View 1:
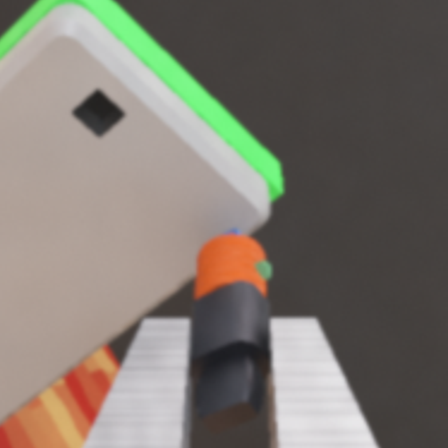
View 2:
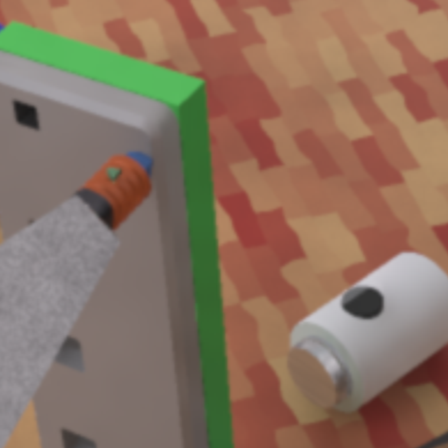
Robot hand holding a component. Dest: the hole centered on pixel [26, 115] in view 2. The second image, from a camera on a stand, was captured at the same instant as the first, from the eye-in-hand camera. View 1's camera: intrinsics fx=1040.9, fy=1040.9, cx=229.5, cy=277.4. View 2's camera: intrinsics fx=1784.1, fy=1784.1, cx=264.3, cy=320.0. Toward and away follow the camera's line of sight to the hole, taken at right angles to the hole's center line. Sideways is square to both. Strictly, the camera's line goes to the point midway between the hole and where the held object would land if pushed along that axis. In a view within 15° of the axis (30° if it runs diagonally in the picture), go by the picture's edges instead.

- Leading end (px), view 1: (231, 240)
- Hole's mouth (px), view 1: (98, 113)
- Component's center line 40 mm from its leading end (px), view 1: (229, 412)
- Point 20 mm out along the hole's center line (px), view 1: (86, 180)
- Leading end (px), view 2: (145, 160)
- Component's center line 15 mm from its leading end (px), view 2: (103, 203)
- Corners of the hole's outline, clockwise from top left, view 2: (12, 98), (36, 106), (40, 131), (16, 123)
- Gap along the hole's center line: 1.0 mm
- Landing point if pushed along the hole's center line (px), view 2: (148, 158)
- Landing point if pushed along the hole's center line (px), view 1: (230, 236)
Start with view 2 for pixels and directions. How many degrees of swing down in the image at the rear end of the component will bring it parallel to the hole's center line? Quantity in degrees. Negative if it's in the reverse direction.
-1
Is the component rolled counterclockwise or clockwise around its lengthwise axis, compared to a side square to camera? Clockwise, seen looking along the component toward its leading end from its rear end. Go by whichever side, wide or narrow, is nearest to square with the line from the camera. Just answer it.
Counterclockwise
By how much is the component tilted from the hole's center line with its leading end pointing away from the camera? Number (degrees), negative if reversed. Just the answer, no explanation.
-1
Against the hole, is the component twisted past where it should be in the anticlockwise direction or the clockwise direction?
clockwise
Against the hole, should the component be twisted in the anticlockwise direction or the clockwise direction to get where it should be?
anticlockwise
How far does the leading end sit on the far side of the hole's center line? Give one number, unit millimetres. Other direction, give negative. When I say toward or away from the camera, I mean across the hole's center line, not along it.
-19.9
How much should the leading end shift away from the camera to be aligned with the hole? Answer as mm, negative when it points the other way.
19.9
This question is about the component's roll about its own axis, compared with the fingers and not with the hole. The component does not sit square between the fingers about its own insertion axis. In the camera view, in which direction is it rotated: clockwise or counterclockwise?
Counterclockwise
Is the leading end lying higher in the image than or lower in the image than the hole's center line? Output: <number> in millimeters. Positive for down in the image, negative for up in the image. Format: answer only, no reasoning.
23.1
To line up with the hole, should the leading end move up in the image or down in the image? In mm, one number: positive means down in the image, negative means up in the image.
-23.1
